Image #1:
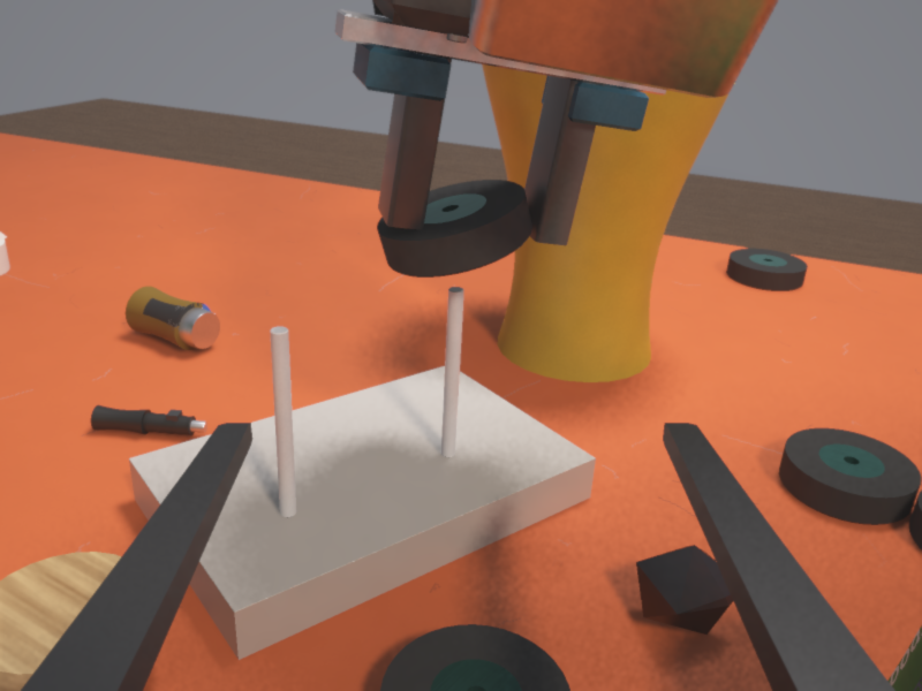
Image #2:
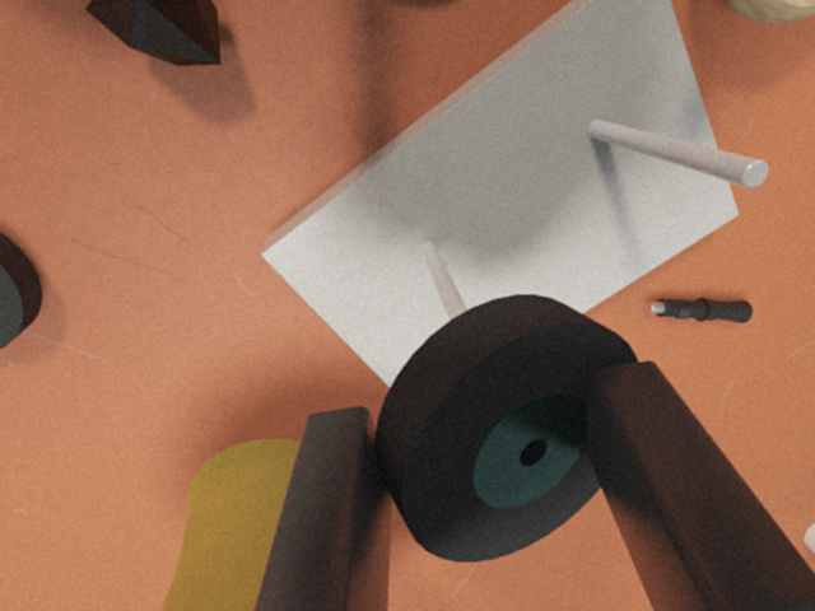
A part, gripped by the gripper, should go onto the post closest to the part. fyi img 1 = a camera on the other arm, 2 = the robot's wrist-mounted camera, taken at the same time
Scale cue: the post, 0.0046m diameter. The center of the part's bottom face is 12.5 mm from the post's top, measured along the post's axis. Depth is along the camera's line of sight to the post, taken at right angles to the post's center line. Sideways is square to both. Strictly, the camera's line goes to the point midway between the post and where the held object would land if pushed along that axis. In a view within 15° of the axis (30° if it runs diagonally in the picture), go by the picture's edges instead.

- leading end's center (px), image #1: (459, 244)
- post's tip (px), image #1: (456, 288)
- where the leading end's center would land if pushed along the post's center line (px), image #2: (473, 367)
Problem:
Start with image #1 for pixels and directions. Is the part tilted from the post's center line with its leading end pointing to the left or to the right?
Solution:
right
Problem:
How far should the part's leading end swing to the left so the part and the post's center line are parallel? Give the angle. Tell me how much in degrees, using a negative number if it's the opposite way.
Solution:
16
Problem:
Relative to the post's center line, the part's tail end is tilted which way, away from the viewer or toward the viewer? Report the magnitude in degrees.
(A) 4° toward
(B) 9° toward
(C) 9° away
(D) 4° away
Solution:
A
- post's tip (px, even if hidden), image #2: (476, 355)
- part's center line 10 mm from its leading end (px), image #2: (528, 448)
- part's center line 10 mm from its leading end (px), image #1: (451, 212)
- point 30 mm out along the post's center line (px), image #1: (461, 186)
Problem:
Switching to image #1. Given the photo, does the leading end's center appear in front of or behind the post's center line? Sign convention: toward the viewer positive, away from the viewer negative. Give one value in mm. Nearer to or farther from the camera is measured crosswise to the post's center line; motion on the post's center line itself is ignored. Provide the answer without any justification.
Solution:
-3
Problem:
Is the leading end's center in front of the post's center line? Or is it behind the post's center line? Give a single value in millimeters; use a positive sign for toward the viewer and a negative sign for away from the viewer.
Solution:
-3
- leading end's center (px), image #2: (492, 410)
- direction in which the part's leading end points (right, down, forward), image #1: [0.23, 0.85, 0.47]
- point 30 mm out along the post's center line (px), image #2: (534, 480)
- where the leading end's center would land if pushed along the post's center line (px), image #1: (457, 285)
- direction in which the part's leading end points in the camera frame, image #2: [-0.40, -0.40, 0.82]
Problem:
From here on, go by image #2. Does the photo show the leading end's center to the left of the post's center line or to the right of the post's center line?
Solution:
left
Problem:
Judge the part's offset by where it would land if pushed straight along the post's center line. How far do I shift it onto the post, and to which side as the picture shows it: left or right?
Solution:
1 mm to the right
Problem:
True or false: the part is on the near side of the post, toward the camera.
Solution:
False
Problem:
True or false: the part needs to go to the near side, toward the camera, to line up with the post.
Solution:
True
